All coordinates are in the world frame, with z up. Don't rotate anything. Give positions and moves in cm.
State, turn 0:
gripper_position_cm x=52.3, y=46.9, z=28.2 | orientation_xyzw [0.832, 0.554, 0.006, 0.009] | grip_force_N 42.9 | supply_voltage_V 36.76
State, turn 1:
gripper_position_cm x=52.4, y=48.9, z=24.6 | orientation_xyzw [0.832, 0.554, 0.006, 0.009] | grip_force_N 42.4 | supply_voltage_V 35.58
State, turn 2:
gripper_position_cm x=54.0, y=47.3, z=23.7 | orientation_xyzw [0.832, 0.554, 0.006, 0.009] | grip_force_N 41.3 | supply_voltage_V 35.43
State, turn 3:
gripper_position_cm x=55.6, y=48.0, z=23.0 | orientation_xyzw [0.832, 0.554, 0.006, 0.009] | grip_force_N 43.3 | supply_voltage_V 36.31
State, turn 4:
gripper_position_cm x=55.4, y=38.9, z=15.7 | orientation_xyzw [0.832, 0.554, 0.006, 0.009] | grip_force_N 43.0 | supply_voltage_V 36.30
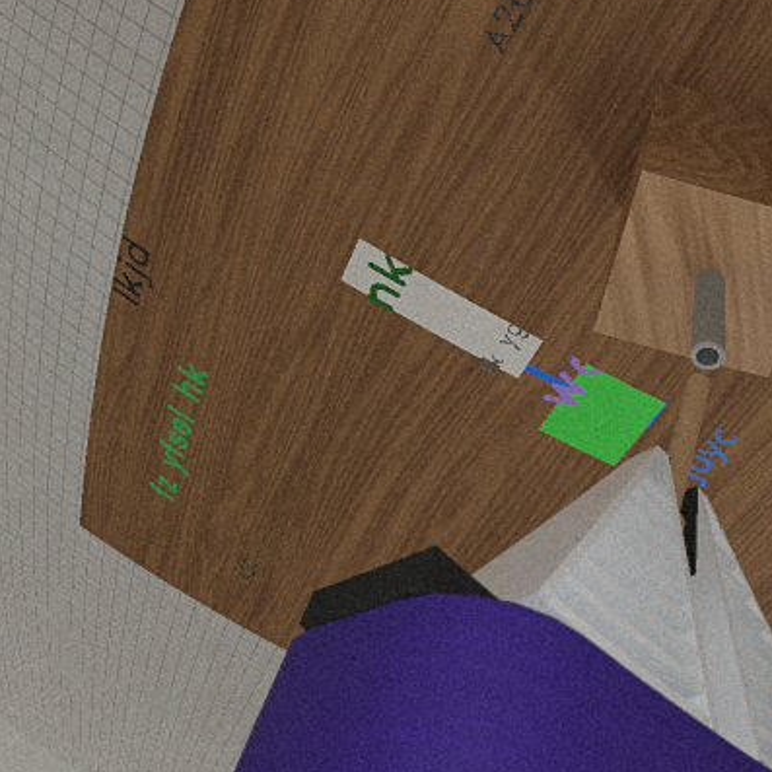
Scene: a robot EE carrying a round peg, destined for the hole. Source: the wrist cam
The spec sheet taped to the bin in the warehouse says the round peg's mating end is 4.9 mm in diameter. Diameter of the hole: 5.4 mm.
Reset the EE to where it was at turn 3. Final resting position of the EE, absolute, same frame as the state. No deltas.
x=55.6, y=48.0, z=23.0
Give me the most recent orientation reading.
[0.832, 0.554, 0.006, 0.009]
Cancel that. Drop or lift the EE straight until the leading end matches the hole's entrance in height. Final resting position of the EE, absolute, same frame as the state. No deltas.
x=55.4, y=38.9, z=14.3
